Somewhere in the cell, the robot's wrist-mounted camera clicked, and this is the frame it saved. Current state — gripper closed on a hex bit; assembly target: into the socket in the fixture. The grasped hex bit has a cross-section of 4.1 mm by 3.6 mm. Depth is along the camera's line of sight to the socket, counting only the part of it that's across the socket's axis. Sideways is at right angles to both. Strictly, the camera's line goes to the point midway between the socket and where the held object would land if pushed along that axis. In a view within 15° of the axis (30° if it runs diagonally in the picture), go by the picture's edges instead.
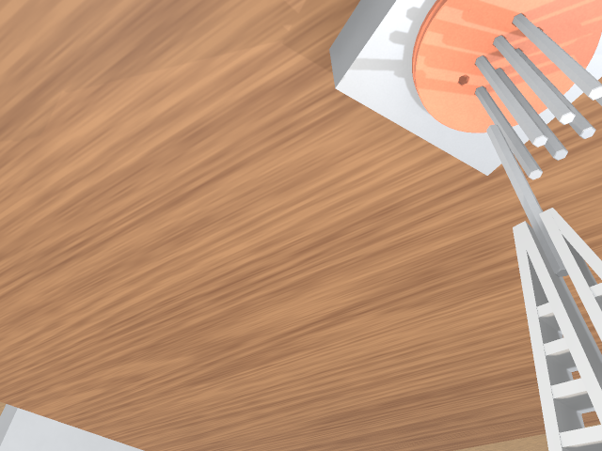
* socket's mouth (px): (464, 80)
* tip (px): (492, 128)
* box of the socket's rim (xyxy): [458, 75, 469, 85]
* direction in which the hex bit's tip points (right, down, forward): [0.01, -0.75, 0.66]
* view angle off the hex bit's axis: 42°
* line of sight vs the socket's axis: 33°
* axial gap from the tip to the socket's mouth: 32.6 mm
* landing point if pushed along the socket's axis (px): (463, 82)
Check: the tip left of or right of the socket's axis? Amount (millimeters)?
left, 0.5 mm
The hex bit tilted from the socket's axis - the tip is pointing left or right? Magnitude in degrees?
right, 3°
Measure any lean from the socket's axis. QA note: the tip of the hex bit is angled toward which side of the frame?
Right
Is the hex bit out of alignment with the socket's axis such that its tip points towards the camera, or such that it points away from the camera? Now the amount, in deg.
towards, 2°
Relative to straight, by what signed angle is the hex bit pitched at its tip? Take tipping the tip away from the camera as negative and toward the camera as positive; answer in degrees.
+2°
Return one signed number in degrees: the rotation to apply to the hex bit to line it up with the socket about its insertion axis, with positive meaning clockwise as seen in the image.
-12
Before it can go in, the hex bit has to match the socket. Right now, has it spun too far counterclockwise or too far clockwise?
clockwise
